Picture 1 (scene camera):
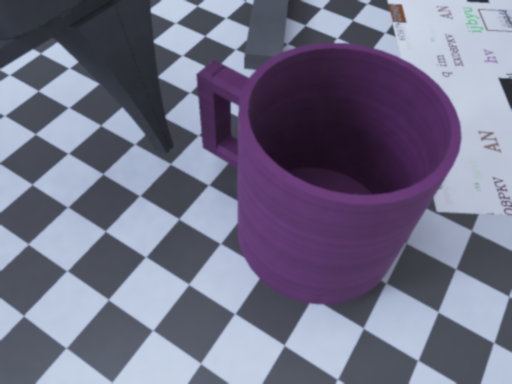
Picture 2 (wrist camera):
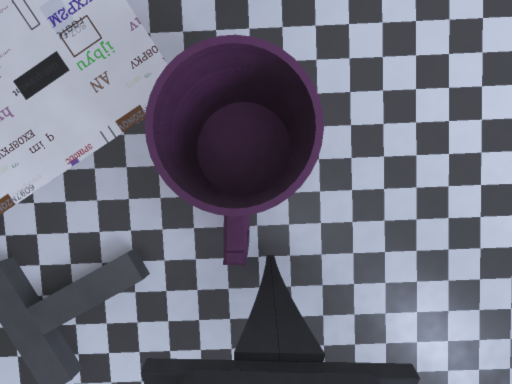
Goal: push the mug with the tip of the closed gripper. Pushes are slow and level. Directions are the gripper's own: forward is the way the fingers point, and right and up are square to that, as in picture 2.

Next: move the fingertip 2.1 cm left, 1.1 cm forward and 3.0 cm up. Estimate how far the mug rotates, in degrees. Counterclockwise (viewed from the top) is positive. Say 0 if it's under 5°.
-14

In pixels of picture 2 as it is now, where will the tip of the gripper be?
(240, 213)

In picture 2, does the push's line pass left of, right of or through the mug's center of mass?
Left of it

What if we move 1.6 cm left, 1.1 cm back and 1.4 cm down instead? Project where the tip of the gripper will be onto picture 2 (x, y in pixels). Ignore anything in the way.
(246, 285)

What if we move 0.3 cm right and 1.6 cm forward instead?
(272, 244)
